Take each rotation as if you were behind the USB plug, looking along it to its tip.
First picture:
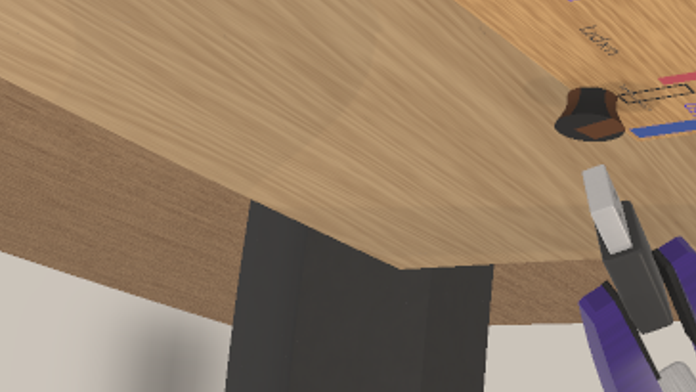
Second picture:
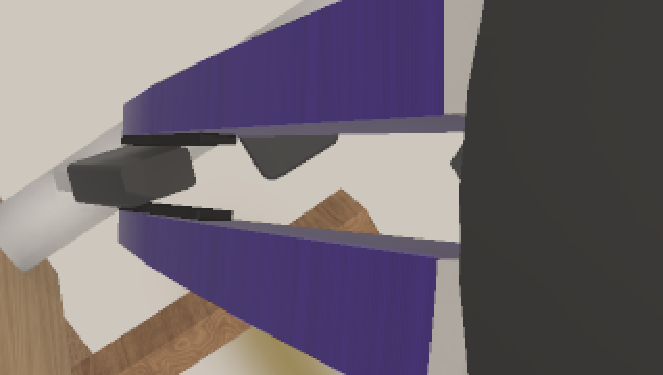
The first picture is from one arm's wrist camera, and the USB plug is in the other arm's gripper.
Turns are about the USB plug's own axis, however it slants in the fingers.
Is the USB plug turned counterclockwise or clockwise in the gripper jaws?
Counterclockwise
